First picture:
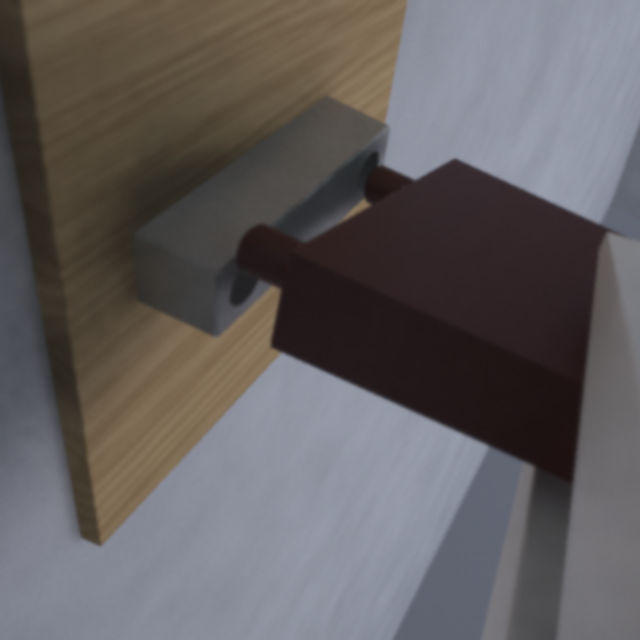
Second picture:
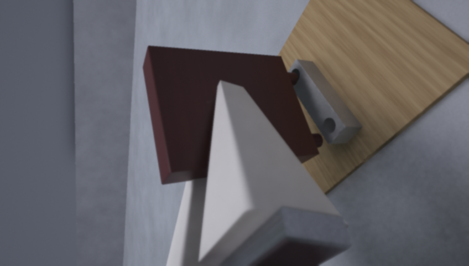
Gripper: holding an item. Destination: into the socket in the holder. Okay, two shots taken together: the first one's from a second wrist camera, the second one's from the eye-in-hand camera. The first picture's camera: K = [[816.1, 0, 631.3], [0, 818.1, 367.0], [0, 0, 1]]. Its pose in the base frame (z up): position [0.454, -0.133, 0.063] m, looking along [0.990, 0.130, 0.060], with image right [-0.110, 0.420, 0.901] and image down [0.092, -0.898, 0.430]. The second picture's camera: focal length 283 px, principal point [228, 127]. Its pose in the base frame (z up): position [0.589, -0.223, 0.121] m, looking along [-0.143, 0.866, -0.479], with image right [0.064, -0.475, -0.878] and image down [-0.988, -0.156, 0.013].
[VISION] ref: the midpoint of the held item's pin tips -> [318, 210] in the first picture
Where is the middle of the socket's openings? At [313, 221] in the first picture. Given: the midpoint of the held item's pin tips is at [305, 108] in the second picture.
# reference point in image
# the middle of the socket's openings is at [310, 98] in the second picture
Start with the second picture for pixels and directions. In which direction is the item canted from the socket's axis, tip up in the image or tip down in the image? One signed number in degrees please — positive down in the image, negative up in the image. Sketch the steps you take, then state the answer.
Tip at [305, 108]
50 mm back along its center line: [216, 110]
If it were straight, that would be at [217, 106]
The difference has a component of 4.8 px down in the image
At about 2.35 px/mm, that's 4.8 / 2.35 = 2.0 mm
Its rear end leans asin(2.0 / 50) = 2° that way, so its tip points up in the image
=> -2

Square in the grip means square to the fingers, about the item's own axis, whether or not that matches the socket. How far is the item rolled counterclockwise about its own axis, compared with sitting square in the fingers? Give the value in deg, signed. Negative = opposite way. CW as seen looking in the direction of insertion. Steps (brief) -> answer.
Across its tip, its midline runs from [291, 73] to [321, 146]
Square in the fingers, that would run from [287, 80] to [327, 141]
So it's rolled about 14° clockwise
=> -14

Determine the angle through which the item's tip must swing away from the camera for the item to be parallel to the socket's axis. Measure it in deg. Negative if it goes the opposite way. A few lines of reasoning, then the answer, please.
If it were straight, the item would be seen about 46° from end-on
It's seen about 47° from end-on
Its rear end leans 47 - 46 = 1° away from the camera, so its tip points toward the camera
=> 1

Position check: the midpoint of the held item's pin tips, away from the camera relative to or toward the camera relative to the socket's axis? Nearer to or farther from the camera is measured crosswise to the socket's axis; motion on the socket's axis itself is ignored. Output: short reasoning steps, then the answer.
The second picture: tip at [305, 108], socket at [310, 98]
The first picture: tip at [318, 210], socket at [313, 221]
Let g be the gap along the axis, d the offset away from the second picture's camera, and s the offset downward in the second picture
s ≈ 4.9 mm
In the second picture it looks 2.2 mm out along the axis: 0.71 g + 0.7 d - 0.02 s = 2.2
In the first picture it looks -1.8 mm across the axis (down is positive): -1.0 d - 0.07 s = -1.8
Solving: g = 1.8 mm, d = 1.5 mm
=> Away

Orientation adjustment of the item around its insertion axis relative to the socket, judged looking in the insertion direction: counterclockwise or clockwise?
counterclockwise

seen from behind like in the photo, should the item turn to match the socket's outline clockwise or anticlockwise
anticlockwise
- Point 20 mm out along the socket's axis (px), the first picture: [429, 276]
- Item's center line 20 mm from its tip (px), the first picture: [438, 265]
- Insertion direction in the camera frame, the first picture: [-0.90, -0.43, -0.06]
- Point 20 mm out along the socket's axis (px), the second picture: [279, 97]
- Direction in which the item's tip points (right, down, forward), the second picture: [0.89, -0.05, 0.46]
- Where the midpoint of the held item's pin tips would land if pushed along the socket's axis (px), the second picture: [308, 108]
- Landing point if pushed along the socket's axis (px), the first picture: [308, 205]

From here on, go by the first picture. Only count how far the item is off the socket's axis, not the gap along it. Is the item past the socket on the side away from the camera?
No

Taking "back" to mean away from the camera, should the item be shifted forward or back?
back
